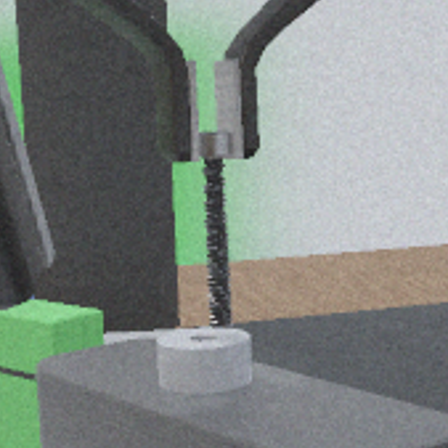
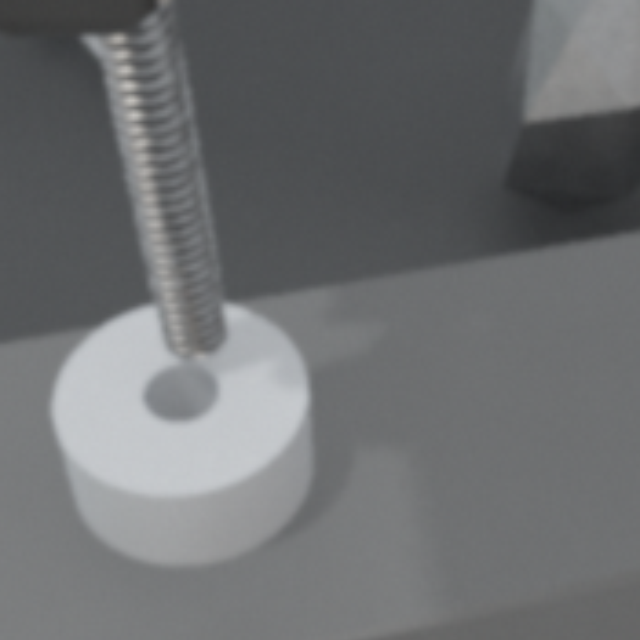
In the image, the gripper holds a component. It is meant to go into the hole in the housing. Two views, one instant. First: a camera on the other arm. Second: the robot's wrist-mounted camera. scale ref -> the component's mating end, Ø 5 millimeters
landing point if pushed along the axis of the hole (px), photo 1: [221, 336]

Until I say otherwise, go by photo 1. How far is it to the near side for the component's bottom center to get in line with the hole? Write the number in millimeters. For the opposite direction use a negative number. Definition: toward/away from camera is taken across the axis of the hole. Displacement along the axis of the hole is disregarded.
0.4
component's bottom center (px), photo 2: [196, 338]
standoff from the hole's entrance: 2.1 mm
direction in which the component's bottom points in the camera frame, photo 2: [0.00, 0.66, 0.75]
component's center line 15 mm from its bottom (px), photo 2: [168, 190]
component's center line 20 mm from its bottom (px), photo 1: [216, 228]
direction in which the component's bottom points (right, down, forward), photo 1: [0.04, 0.99, 0.11]
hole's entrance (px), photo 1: [203, 337]

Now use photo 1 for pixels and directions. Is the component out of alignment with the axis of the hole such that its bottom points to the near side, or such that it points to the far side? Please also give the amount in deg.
1.5° to the near side

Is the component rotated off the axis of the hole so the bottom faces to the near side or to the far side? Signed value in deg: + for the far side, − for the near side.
-1.5
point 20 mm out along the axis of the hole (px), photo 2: [148, 195]
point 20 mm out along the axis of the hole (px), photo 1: [199, 240]
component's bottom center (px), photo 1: [221, 326]
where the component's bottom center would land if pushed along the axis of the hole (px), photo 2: [199, 356]
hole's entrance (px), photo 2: [181, 393]

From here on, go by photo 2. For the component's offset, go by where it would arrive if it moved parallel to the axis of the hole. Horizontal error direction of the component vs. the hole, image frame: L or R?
R
